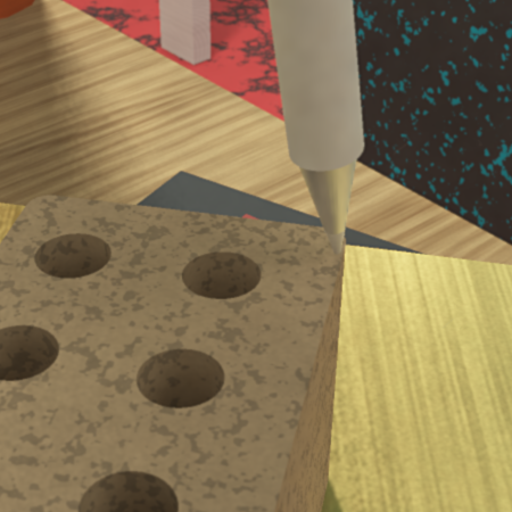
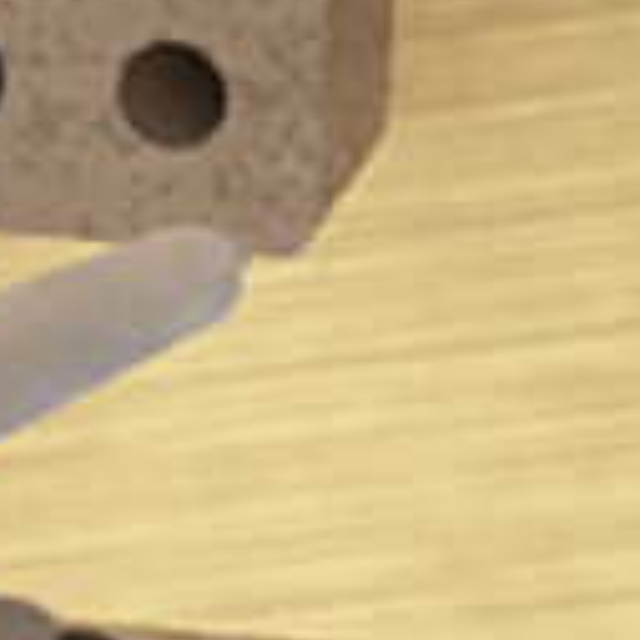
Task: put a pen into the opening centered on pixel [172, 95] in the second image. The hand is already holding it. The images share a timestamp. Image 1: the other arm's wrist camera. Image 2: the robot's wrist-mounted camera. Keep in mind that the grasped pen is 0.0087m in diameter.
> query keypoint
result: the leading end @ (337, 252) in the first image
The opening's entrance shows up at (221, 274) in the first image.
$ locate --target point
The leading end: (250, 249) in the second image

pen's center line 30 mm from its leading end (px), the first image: (314, 38)
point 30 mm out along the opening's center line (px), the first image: (218, 47)
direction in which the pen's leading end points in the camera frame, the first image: [0.18, 0.71, 0.68]
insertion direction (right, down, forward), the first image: [0.04, 0.77, 0.64]
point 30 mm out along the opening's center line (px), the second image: (66, 176)
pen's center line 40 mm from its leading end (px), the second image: (69, 331)
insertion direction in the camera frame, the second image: [0.02, -0.23, 0.97]
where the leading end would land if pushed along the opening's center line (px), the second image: (251, 249)
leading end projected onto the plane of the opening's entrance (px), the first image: (337, 253)
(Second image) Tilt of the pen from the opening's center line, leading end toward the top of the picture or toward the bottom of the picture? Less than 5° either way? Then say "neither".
down
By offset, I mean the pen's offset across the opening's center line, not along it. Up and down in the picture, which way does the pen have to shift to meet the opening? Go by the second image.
Up
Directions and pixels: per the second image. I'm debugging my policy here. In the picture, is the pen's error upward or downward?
Downward
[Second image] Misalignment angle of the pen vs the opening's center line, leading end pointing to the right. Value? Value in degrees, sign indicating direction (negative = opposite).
5.3
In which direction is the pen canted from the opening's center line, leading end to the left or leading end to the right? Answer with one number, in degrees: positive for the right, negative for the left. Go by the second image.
5.3
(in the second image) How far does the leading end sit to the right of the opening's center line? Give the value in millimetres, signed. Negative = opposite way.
6
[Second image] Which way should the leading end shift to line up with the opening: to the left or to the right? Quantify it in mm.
left, 6 mm
